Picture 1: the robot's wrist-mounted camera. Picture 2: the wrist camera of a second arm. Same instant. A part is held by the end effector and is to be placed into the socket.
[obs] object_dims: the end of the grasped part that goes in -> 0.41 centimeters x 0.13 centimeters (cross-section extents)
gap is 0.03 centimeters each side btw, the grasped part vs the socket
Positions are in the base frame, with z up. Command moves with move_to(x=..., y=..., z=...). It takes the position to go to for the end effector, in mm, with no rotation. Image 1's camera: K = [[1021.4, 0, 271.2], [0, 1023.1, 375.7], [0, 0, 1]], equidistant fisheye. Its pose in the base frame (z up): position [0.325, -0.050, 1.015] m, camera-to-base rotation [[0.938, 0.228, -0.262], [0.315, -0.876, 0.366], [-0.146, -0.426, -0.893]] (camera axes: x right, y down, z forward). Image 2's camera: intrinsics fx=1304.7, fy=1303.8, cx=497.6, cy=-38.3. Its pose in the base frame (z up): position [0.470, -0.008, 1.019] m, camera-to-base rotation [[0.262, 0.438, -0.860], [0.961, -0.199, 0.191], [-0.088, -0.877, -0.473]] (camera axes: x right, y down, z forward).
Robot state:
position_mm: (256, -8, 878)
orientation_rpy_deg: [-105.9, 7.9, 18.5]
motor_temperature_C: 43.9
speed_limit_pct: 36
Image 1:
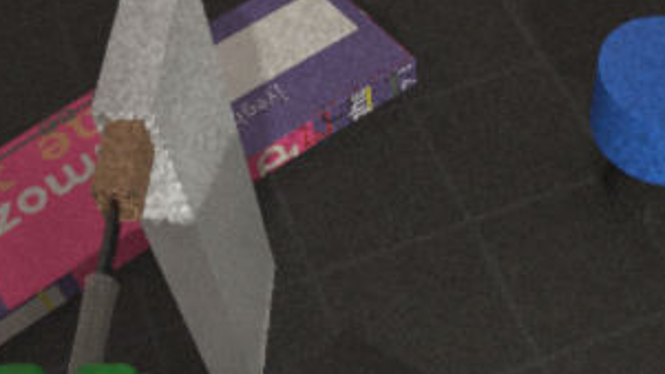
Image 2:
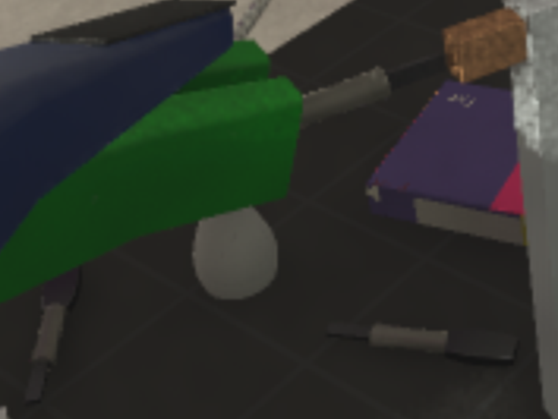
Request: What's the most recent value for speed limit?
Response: 36%
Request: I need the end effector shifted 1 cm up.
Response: move_to(x=256, y=-8, z=888)
